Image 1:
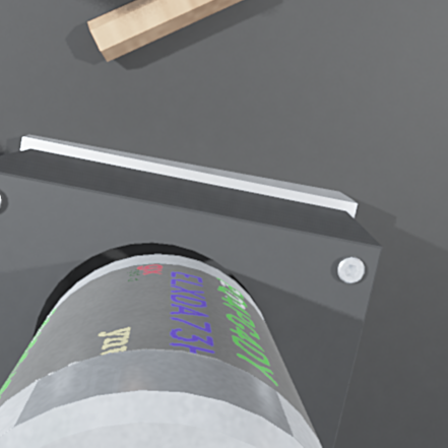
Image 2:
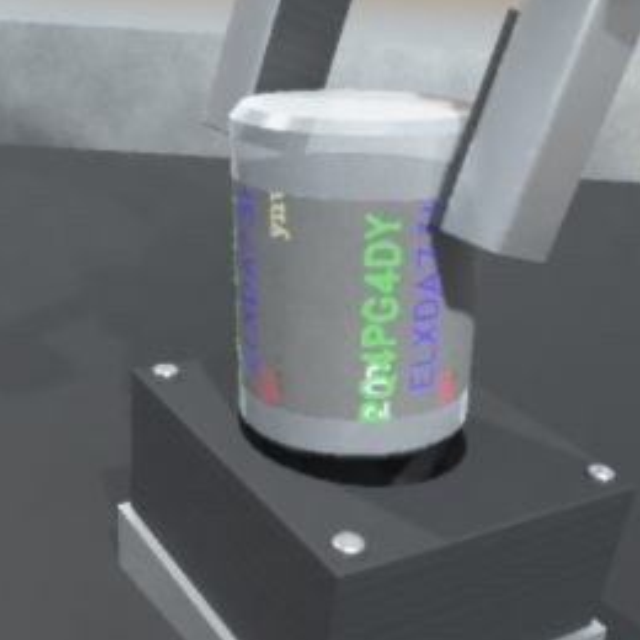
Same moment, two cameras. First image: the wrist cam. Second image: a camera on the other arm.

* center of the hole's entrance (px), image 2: (353, 427)
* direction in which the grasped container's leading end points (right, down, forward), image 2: [-0.02, 0.87, 0.49]
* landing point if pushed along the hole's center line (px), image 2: (351, 423)
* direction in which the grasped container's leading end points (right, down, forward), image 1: [-0.13, -0.09, 0.99]
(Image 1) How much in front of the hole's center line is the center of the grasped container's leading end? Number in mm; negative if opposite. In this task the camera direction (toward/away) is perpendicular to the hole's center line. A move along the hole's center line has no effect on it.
-0.5
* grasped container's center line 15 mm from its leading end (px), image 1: (154, 404)
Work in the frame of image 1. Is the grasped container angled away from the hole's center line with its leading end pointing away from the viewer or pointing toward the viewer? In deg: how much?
4° away
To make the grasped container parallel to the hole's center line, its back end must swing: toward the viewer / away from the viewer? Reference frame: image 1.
away
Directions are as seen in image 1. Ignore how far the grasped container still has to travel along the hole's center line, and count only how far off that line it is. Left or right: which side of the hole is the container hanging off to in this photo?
right
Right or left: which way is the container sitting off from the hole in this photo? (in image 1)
right
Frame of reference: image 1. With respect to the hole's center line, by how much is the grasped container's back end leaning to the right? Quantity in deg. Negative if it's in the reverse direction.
+5
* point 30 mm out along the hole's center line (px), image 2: (373, 286)
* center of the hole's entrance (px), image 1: (151, 357)
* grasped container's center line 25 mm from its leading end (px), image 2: (356, 294)
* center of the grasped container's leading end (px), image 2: (353, 412)
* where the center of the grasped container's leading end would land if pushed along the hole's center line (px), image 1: (158, 361)
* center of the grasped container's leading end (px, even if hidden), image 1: (156, 367)
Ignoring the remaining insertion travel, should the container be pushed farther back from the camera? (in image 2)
No.
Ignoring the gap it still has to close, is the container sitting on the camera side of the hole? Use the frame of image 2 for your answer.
No
